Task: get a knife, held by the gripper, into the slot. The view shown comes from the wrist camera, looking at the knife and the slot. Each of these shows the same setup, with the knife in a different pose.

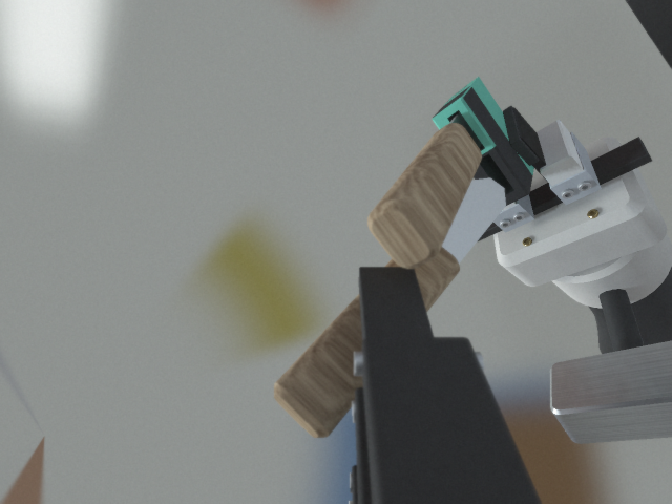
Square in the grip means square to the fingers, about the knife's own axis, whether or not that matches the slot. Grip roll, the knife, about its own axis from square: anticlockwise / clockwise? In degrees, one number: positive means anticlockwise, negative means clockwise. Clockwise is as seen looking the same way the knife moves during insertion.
-25
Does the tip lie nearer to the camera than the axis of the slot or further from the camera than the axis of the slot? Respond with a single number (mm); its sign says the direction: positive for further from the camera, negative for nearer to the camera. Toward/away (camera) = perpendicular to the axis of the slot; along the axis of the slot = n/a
-1.9
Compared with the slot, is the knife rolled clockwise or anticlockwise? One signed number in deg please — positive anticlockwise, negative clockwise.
23
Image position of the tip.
(496, 183)

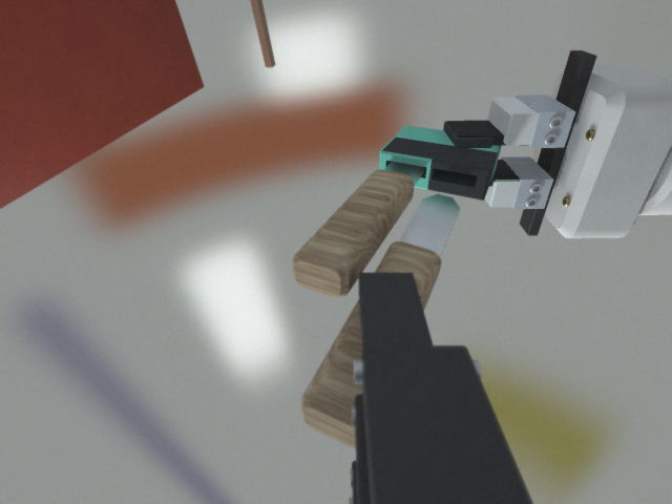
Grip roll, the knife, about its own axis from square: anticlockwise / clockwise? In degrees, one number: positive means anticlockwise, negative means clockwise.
-4
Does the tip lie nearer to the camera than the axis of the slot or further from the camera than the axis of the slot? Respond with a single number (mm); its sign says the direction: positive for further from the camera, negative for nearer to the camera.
6.7
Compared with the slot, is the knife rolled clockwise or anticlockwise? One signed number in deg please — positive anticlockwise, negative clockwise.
-4
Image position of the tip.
(445, 196)

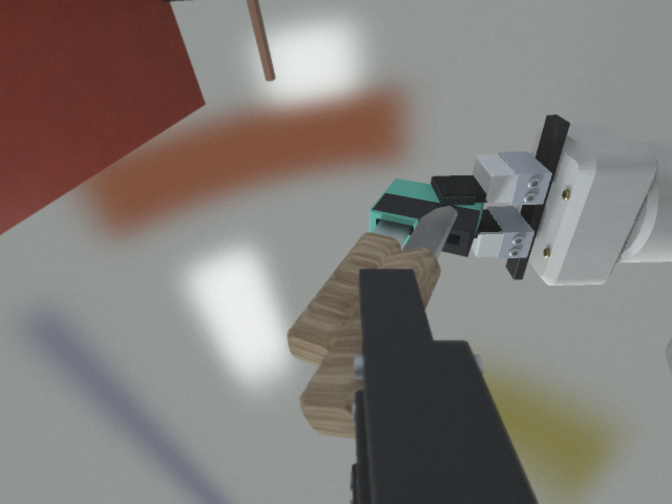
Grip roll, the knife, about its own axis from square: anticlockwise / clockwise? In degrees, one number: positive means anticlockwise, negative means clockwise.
28
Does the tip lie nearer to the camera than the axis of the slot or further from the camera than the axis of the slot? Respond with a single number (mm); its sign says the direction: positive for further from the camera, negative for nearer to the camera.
-15.8
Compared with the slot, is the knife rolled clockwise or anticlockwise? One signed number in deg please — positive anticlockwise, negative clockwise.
27
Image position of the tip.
(443, 208)

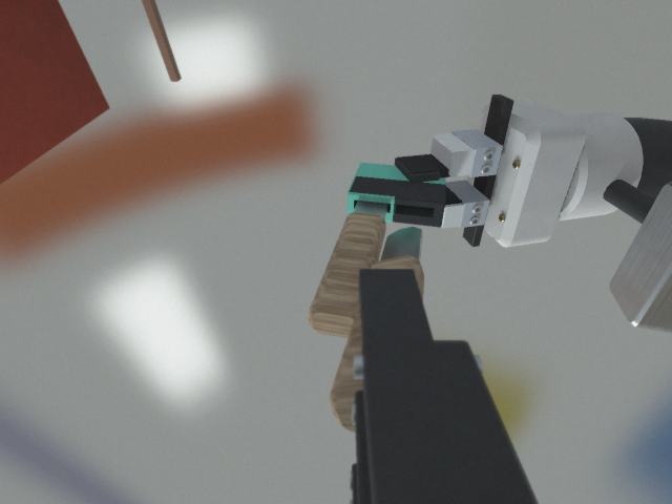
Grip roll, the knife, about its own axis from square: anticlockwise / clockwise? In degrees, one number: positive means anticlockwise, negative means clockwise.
20
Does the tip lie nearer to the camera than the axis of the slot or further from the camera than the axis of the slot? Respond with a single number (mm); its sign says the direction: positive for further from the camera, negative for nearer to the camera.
0.0
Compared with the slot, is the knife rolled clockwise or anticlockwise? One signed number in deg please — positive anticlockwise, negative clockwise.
20
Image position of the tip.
(406, 228)

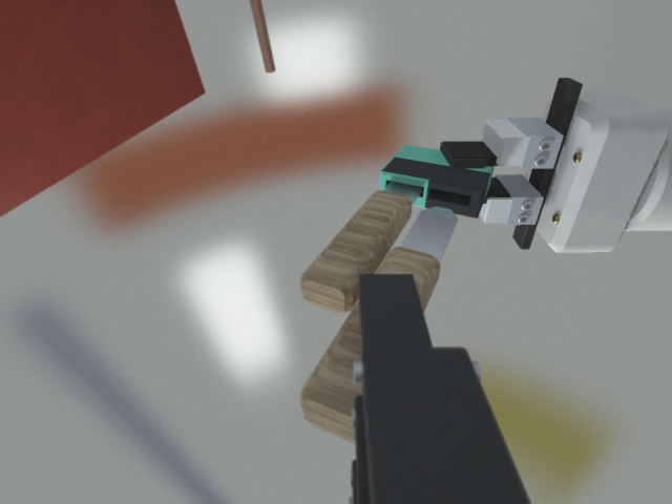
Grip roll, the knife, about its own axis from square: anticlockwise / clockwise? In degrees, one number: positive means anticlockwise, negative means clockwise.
0
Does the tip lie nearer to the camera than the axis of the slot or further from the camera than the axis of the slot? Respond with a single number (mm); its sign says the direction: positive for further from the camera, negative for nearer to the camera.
0.0
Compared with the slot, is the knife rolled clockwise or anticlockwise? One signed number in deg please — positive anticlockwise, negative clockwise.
0
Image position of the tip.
(443, 208)

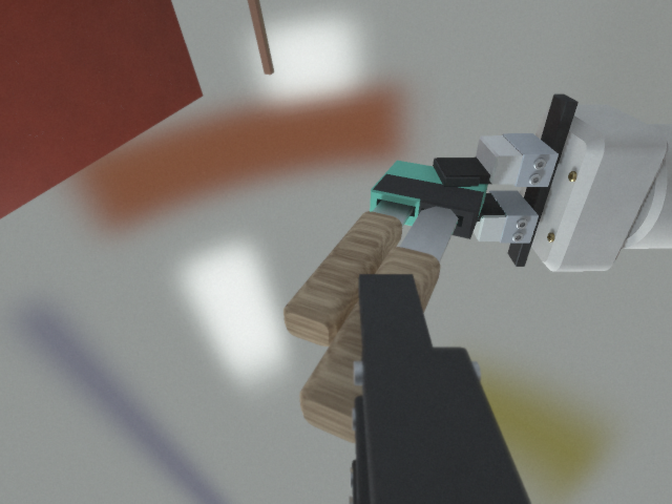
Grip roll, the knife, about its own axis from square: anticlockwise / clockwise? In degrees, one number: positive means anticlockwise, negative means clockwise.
0
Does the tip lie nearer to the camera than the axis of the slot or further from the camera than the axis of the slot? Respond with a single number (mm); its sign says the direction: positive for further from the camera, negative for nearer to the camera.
-5.4
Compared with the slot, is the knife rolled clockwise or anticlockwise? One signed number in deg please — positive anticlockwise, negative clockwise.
0
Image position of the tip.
(443, 208)

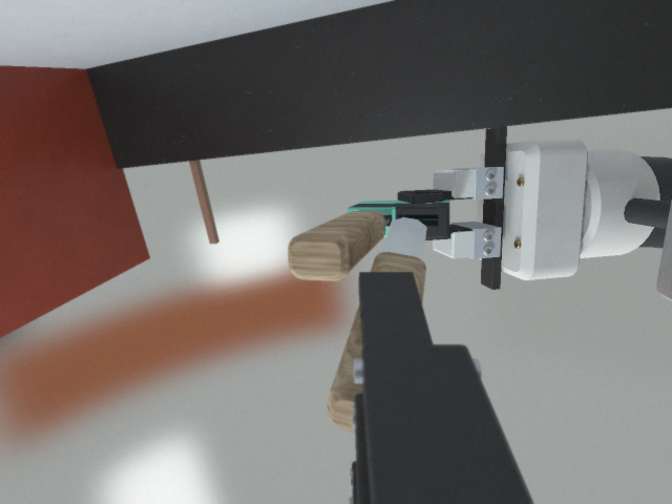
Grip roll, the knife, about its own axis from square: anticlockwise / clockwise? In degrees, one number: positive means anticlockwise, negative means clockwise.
-2
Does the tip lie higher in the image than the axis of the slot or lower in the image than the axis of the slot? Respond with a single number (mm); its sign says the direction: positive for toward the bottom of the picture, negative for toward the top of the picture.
-1.2
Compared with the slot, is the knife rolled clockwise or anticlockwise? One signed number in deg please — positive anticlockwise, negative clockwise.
-10
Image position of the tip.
(410, 219)

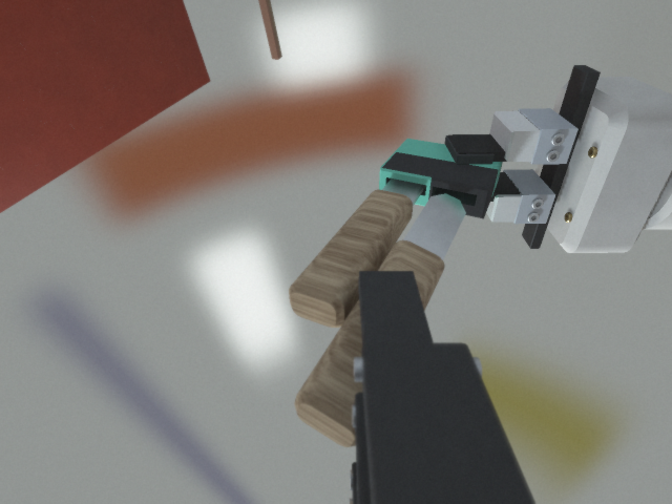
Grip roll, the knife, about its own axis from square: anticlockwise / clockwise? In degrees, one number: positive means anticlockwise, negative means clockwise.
-15
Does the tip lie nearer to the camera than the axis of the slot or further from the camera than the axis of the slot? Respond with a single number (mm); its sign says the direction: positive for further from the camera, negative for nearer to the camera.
-0.3
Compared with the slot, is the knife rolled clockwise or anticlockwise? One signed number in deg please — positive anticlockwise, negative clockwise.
-15
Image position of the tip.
(452, 197)
